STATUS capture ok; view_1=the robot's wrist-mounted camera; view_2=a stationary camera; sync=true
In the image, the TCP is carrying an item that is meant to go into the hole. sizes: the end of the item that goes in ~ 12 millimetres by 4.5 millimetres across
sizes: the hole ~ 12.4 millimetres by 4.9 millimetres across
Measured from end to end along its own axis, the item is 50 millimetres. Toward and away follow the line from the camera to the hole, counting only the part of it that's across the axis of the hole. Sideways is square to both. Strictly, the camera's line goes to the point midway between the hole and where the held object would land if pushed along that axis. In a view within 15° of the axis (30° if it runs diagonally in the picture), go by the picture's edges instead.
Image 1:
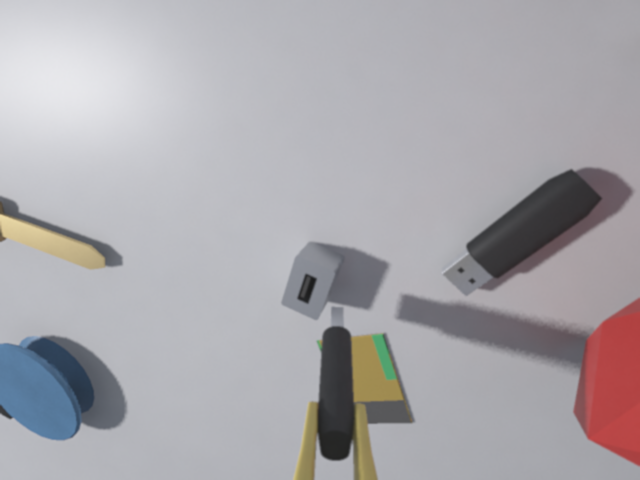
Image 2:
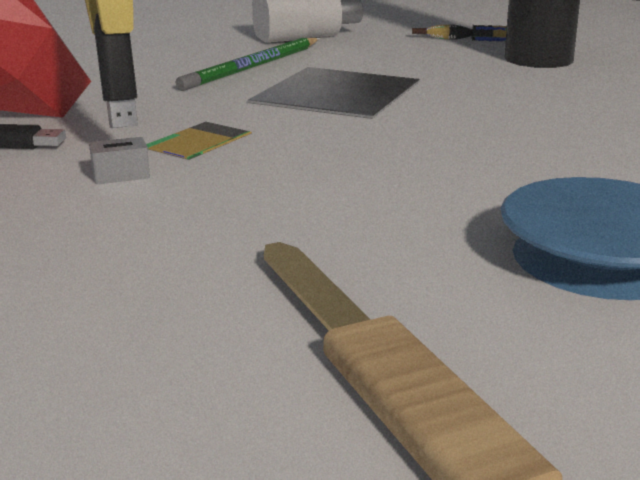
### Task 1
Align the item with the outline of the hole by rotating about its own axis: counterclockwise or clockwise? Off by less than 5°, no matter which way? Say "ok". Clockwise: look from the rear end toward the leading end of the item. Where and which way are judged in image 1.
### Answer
clockwise
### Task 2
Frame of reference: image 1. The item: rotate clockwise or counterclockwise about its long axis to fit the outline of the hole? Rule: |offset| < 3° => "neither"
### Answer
clockwise
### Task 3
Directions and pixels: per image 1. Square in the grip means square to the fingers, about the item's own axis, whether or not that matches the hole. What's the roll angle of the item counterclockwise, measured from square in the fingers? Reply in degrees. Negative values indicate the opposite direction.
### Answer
0
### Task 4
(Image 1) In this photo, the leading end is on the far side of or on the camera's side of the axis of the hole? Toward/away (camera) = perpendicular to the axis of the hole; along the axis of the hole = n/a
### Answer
far side
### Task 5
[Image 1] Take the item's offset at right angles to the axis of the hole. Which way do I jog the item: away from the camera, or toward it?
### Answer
toward
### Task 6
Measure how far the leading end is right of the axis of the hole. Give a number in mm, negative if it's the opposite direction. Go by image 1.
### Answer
15.2
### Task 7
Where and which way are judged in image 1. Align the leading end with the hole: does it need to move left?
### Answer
yes
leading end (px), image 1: (336, 319)
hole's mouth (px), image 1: (306, 288)
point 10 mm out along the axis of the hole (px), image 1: (297, 302)
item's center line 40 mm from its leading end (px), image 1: (335, 413)
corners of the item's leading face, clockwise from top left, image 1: (331, 306), (343, 306), (342, 332), (330, 332)
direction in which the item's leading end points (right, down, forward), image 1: [0.05, -0.46, 0.89]
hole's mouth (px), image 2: (117, 144)
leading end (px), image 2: (123, 126)
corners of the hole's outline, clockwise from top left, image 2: (102, 144), (131, 141), (133, 145), (104, 148)
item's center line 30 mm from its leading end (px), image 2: (115, 58)
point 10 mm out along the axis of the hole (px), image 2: (115, 122)
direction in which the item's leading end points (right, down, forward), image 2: [0.09, 0.98, 0.18]
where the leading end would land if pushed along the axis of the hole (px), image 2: (124, 133)
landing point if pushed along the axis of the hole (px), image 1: (338, 315)
